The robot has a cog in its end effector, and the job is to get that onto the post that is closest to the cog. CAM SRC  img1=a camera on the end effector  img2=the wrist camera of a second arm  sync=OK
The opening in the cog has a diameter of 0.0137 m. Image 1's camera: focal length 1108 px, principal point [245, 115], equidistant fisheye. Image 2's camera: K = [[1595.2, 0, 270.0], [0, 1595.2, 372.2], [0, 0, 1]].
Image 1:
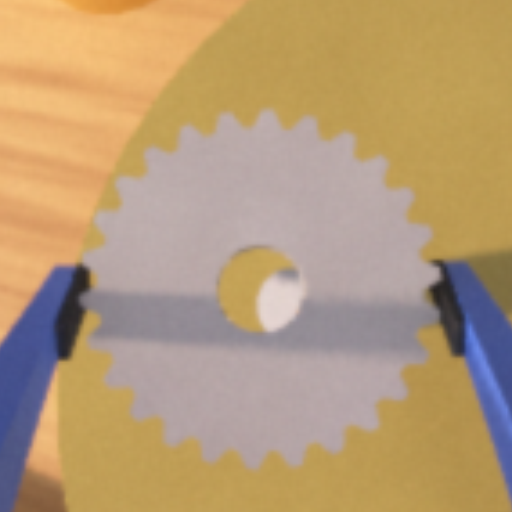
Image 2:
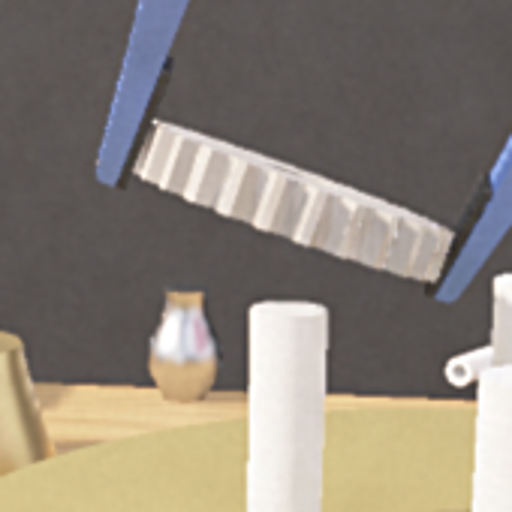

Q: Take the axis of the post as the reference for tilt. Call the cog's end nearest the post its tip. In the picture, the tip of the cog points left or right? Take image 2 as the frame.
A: left
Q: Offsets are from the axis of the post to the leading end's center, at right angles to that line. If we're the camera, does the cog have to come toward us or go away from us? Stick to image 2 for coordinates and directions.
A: toward us
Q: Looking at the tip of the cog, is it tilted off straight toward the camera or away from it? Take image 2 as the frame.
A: Toward
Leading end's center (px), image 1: [260, 290]
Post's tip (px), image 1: [292, 305]
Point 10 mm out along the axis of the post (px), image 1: [274, 304]
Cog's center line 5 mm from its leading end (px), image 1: [260, 289]
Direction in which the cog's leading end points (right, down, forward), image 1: [0.01, 0.19, 0.98]
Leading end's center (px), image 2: [284, 224]
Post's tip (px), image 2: [289, 309]
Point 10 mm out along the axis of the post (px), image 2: [291, 252]
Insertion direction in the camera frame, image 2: [-0.02, 0.97, 0.23]
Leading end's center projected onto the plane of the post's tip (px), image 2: [282, 306]
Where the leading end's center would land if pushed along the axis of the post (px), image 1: [287, 292]
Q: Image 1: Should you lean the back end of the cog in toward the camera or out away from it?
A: away
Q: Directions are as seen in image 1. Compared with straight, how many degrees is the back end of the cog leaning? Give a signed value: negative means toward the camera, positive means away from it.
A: -19°
